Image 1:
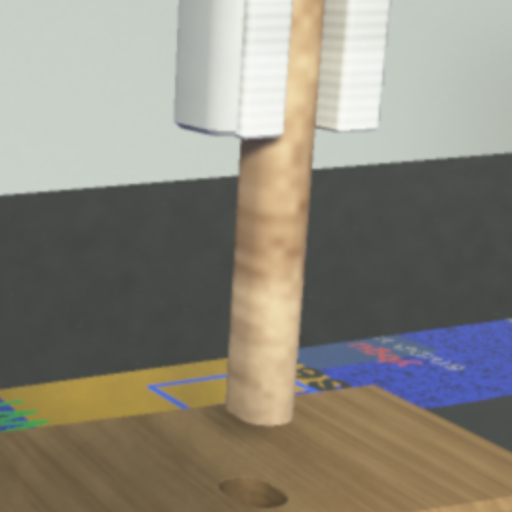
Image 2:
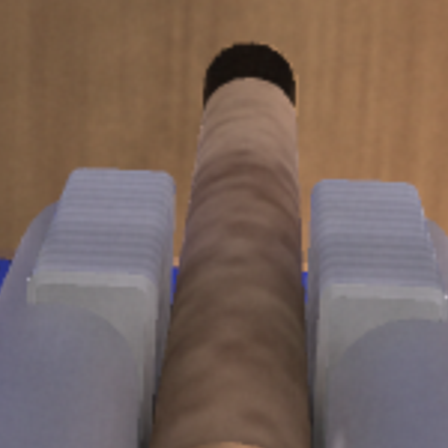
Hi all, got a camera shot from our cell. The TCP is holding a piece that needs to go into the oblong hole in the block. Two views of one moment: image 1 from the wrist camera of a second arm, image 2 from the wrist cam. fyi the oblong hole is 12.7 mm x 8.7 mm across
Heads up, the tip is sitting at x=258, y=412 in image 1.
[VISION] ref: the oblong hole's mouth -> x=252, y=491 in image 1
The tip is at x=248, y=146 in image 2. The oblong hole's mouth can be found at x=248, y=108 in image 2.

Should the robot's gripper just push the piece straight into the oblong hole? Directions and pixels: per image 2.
Yes. It's lined up and straight, so push it straight in.
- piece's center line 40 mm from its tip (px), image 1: x=275, y=155
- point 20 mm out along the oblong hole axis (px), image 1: x=261, y=373
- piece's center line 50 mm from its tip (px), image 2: x=234, y=376
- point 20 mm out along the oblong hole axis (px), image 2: x=246, y=168
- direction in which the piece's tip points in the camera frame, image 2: [-0.01, -0.17, 0.98]
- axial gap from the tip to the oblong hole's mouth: 13.6 mm
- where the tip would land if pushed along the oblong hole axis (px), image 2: x=249, y=107
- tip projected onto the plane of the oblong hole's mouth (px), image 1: x=252, y=491
